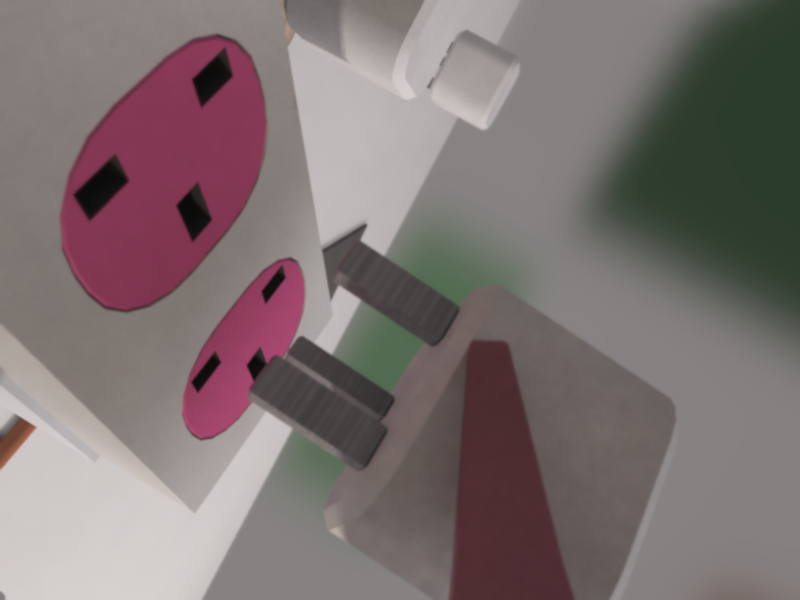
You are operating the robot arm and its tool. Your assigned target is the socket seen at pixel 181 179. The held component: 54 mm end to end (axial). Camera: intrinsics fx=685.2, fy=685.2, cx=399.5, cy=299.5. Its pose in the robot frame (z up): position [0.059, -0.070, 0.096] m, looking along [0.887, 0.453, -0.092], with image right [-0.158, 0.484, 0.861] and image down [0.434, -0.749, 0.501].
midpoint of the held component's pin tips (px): x=295, y=336
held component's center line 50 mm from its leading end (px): x=561, y=512
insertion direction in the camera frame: [-0.87, -0.41, 0.25]
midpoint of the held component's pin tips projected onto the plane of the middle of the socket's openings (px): x=198, y=286
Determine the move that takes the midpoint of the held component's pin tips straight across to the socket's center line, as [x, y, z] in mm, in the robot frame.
[-20.9, 4.8, -3.8]
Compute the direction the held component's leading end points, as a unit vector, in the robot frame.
[-0.12, 0.01, -0.99]
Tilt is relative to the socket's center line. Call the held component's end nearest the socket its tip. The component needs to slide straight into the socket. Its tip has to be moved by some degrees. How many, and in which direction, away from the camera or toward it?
16 degrees, away from the camera.
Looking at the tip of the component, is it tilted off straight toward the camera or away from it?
Toward
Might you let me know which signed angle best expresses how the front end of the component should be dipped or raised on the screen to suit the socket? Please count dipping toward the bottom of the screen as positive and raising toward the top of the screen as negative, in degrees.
+7°
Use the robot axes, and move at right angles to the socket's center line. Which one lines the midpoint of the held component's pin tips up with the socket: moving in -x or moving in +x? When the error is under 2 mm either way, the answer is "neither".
-x
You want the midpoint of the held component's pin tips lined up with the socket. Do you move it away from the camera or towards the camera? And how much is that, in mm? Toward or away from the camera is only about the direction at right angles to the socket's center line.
towards, 17.3 mm
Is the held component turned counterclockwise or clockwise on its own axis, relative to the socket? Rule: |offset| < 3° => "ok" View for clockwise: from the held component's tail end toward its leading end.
ok
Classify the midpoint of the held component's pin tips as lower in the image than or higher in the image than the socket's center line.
lower
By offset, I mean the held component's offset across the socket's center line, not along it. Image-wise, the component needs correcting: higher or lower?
Higher
